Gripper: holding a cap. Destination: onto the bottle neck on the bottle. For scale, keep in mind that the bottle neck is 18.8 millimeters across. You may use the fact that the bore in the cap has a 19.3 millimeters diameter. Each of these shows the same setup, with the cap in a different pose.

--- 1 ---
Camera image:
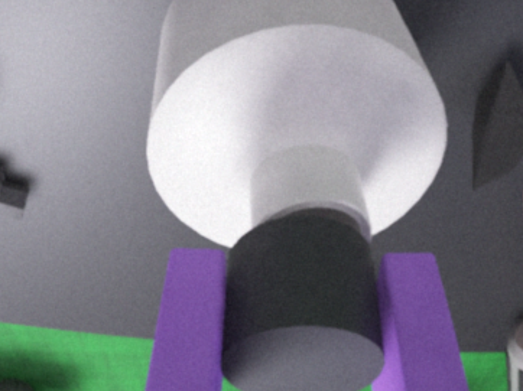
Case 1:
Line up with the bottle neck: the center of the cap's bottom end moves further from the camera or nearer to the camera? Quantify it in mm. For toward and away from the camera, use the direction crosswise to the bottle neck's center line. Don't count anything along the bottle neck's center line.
0.4 mm nearer
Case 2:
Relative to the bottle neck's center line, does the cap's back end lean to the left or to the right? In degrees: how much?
4° left
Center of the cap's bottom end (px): (300, 262)

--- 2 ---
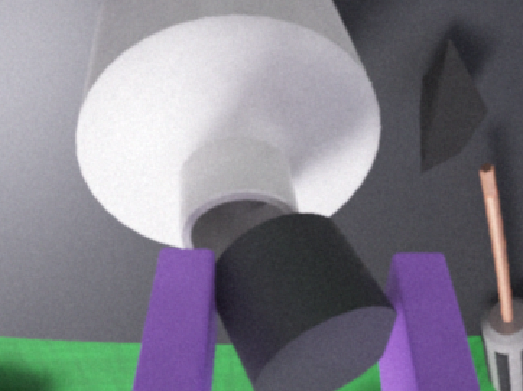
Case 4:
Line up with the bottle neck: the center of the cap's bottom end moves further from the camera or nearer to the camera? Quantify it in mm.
2.9 mm nearer
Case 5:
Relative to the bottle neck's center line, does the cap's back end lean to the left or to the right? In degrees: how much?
17° right
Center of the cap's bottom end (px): (276, 264)

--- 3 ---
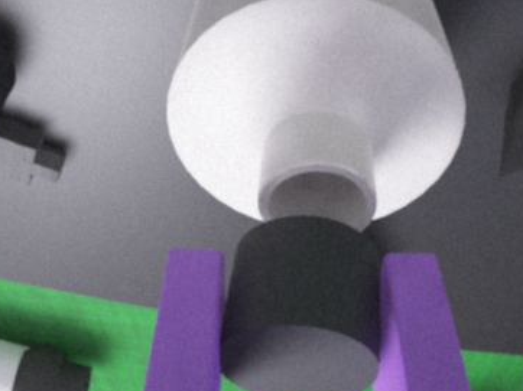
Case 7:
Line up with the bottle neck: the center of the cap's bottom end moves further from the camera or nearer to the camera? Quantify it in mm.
3.9 mm nearer
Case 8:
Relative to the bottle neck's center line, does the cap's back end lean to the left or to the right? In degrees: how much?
3° left
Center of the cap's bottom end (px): (307, 263)

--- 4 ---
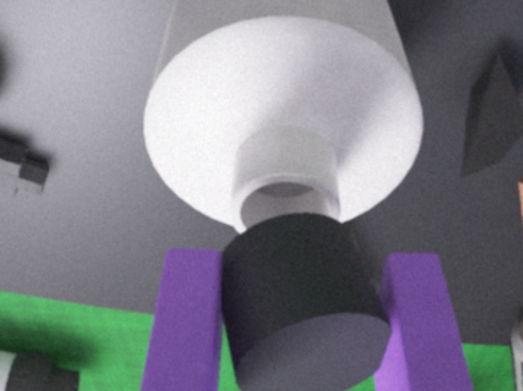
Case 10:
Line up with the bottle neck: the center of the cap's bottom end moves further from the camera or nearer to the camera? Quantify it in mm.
2.6 mm further
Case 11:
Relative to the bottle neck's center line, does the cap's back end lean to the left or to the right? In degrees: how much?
13° right
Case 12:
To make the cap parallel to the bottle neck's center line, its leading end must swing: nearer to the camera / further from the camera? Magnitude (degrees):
3° nearer
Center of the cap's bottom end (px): (286, 263)

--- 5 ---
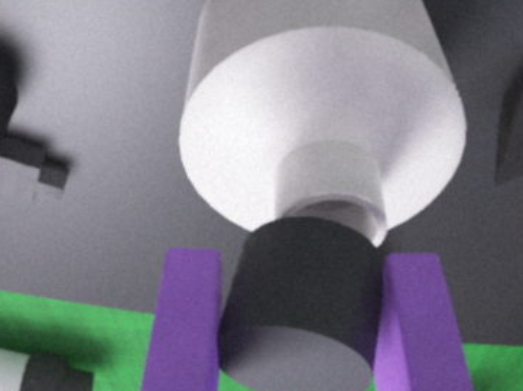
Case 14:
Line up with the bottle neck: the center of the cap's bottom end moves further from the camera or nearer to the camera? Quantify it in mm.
3.1 mm further
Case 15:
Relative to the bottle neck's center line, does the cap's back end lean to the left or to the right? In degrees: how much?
11° left
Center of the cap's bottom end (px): (313, 263)

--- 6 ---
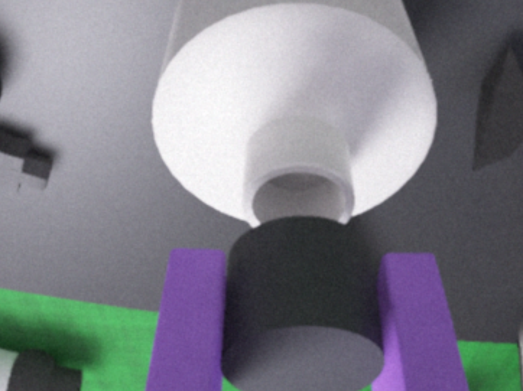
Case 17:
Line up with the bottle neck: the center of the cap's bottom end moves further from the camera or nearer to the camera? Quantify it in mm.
0.0 mm
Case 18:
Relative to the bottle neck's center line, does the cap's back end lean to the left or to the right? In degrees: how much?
0°
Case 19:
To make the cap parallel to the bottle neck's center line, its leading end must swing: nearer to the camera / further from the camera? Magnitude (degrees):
0°
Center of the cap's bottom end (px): (300, 262)

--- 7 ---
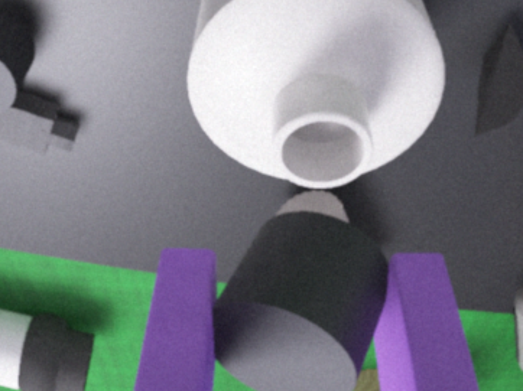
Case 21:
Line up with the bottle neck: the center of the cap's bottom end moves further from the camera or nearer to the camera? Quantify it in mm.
1.7 mm further
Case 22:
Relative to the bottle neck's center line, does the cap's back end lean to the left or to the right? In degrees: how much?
20° left
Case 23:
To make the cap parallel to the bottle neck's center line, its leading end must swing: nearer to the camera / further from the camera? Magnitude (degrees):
8° nearer
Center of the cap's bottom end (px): (321, 265)

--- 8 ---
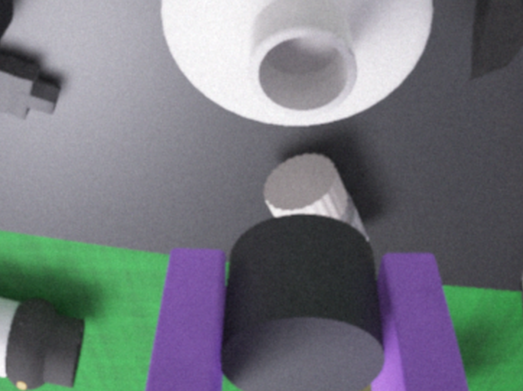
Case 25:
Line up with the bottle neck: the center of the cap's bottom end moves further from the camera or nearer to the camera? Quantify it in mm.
13.9 mm nearer
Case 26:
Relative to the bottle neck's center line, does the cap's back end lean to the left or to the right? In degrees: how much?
1° left
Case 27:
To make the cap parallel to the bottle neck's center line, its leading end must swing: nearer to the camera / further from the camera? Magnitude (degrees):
3° nearer
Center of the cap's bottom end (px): (301, 263)
